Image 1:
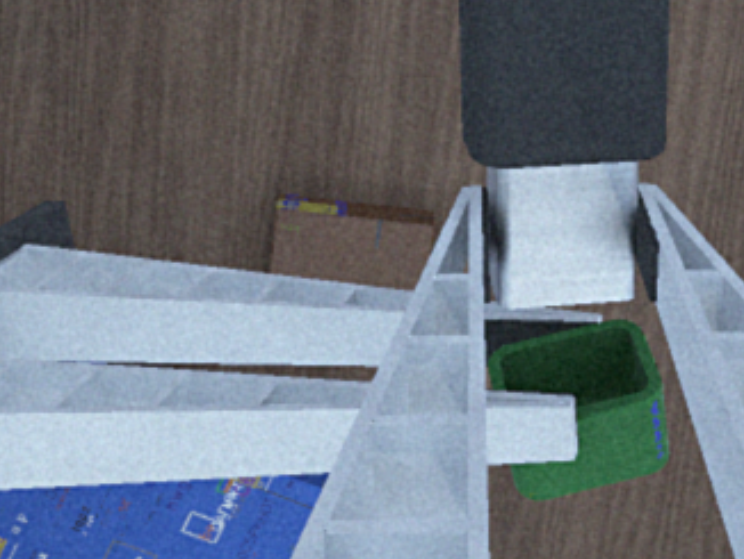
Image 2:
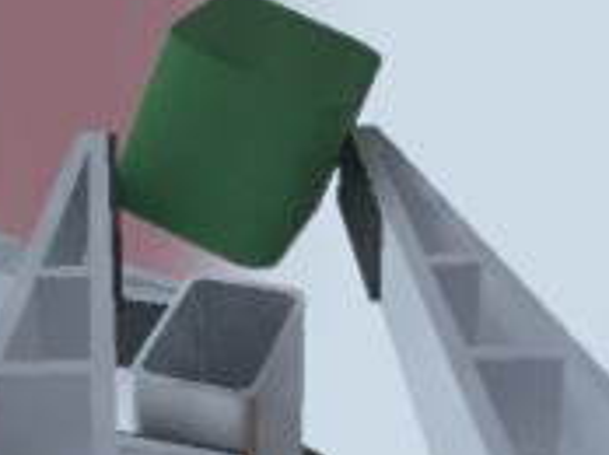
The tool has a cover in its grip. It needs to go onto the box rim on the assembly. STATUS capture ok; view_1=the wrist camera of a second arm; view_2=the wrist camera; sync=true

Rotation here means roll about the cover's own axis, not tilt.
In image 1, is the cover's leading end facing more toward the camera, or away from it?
Toward

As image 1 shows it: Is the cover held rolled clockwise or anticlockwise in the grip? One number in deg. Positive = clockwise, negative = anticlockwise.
-22

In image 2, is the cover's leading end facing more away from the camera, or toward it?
Away

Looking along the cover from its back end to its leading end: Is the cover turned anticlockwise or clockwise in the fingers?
Clockwise
